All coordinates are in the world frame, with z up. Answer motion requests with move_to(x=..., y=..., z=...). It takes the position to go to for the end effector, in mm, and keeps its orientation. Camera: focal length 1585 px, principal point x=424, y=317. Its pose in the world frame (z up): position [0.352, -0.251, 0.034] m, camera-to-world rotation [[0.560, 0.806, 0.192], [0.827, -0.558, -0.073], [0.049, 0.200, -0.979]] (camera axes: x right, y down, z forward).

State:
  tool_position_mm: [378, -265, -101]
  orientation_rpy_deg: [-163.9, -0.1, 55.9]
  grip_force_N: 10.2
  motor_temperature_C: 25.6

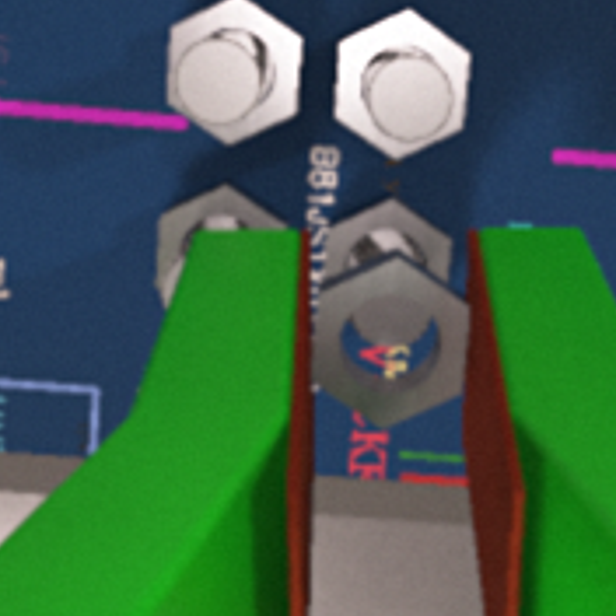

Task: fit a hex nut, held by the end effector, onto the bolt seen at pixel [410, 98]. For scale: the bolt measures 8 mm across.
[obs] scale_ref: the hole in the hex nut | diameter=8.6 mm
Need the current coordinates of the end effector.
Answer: [378, -265, -101]
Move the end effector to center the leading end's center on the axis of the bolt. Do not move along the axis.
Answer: move_to(x=363, y=-252, z=-101)
